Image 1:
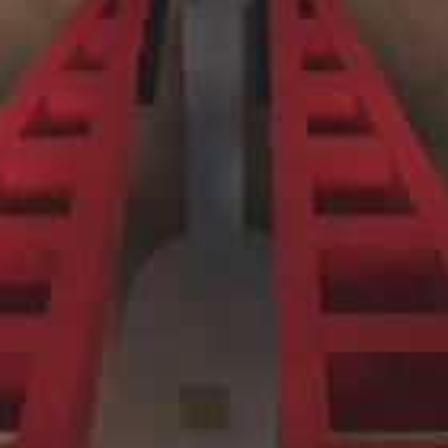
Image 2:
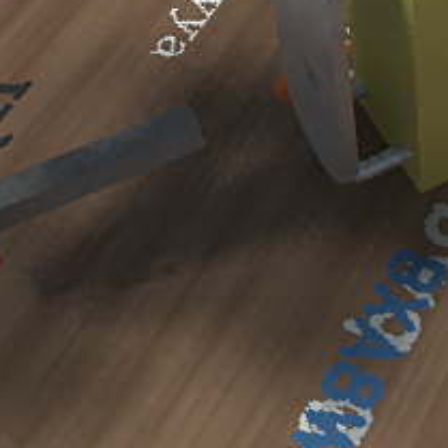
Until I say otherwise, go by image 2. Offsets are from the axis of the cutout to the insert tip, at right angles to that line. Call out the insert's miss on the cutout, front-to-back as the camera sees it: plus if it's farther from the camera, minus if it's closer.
+4.0 mm
